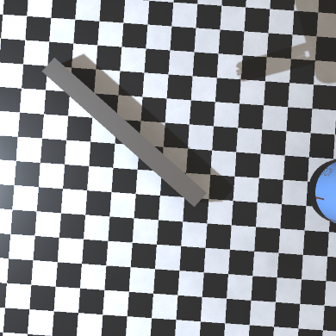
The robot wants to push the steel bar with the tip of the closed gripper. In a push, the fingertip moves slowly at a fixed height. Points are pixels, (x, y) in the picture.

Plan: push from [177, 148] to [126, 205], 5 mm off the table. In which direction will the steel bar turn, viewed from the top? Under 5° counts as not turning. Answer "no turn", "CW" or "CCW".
CW
